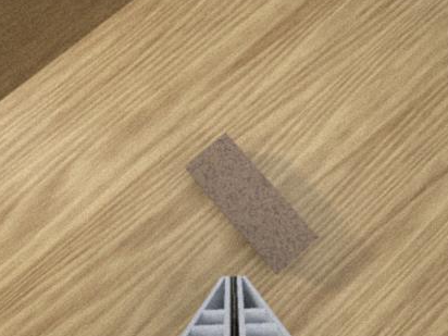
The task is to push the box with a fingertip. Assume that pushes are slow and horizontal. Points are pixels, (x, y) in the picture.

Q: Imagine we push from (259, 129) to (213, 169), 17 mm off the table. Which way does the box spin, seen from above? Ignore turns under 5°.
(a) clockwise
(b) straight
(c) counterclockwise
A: c
